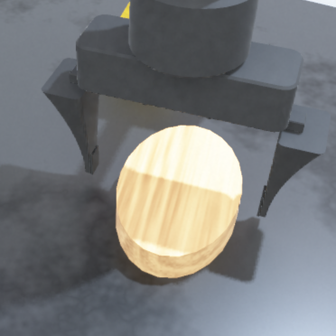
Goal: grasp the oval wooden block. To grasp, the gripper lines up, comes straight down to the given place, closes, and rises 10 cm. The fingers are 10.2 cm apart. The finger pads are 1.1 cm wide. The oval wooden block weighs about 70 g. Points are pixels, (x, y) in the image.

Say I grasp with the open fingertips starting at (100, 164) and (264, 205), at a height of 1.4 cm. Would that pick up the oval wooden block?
Yes.
